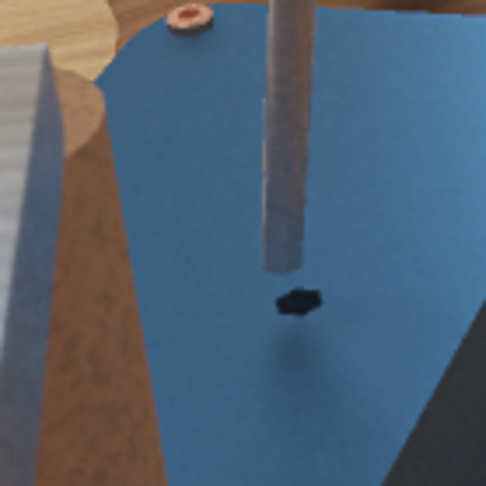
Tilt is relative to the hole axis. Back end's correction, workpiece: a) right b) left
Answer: b

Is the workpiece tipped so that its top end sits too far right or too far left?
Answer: right

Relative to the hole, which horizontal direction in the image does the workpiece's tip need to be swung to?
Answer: Right

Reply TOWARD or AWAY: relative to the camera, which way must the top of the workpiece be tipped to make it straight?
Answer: AWAY

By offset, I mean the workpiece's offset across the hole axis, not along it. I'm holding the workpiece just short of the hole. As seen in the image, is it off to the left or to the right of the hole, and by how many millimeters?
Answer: To the left, 1.0 mm
